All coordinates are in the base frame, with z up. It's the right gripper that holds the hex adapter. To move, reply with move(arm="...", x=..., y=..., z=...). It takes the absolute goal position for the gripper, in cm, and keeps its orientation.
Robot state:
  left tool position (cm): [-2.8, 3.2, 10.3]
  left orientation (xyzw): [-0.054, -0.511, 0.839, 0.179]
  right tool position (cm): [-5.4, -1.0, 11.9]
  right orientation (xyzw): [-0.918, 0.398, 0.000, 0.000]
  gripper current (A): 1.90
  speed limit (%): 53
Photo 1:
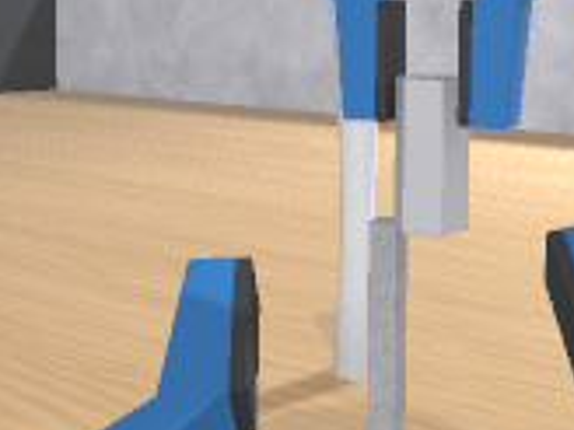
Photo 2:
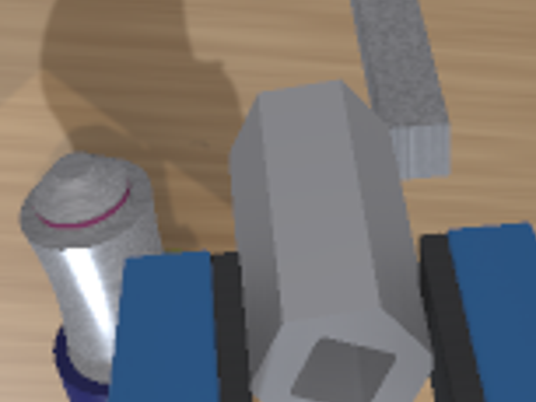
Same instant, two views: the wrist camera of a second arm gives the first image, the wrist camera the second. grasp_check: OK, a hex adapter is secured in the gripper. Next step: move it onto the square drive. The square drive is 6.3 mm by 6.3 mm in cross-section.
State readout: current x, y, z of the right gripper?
[-5.4, -1.0, 11.9]
